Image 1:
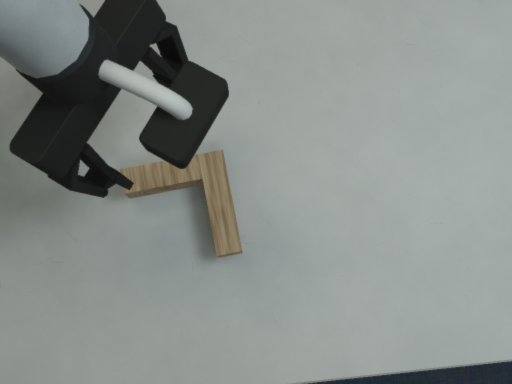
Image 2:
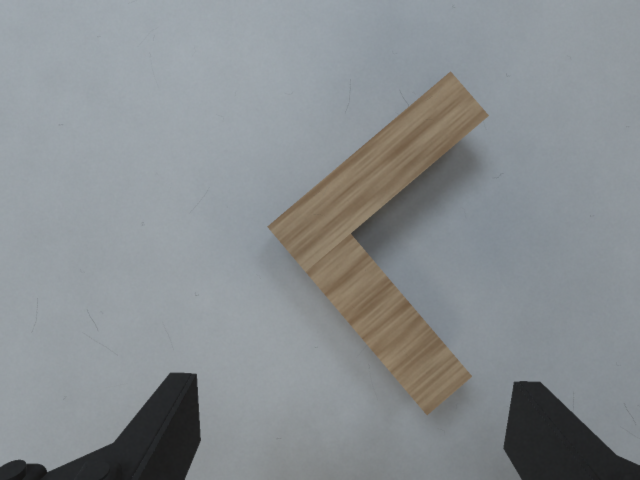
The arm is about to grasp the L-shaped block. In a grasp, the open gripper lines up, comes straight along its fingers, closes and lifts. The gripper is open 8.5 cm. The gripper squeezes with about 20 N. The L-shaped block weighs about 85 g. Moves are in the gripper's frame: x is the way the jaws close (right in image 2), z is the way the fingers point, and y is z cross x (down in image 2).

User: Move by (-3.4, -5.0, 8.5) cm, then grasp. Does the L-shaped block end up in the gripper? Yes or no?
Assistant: No

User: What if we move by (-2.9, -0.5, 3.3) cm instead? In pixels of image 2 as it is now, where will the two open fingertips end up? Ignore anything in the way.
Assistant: (145, 332) and (384, 338)

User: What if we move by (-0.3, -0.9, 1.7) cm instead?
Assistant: (204, 345) and (476, 351)
